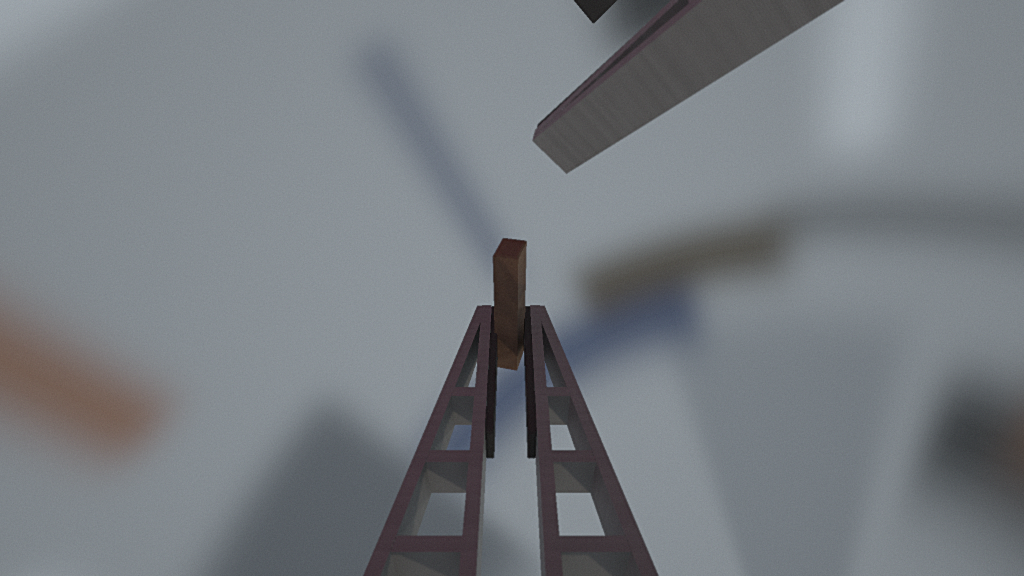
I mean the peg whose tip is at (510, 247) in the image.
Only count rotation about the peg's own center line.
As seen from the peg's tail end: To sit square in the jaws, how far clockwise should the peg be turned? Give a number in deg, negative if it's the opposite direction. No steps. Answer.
14
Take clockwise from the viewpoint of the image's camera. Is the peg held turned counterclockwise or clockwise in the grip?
clockwise
